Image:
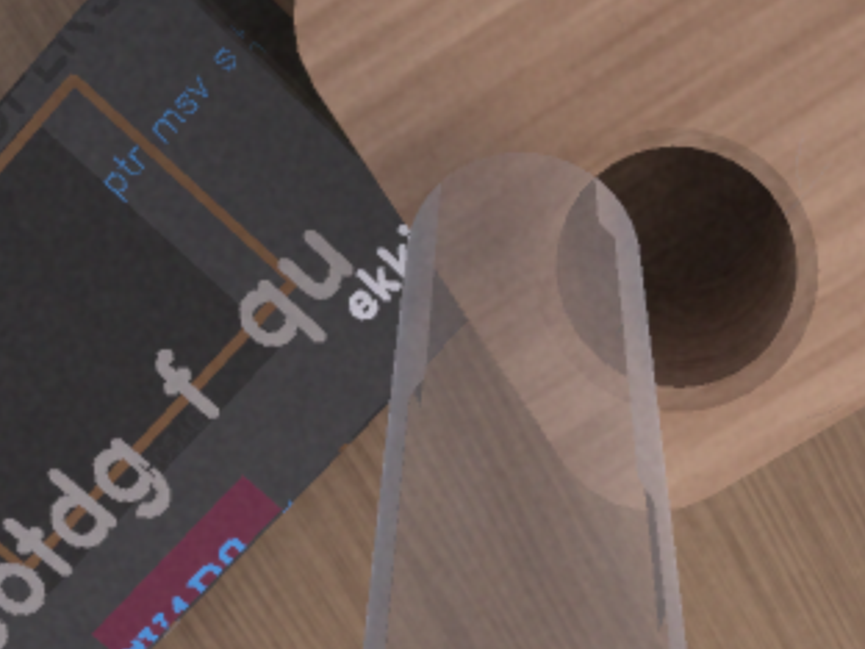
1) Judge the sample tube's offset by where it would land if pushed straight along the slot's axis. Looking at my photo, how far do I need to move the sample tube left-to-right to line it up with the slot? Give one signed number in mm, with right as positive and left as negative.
+14 mm

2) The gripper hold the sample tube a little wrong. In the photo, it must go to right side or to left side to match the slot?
Right side

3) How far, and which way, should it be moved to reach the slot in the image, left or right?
14 mm right

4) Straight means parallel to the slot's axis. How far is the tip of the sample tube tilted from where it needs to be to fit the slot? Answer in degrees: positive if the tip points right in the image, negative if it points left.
-3°

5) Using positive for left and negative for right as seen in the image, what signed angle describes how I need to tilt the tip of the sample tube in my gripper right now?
-3°

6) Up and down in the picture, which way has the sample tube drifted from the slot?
Up

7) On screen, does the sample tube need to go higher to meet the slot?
No

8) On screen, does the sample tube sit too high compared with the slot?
Yes

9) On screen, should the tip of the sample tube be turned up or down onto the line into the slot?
down
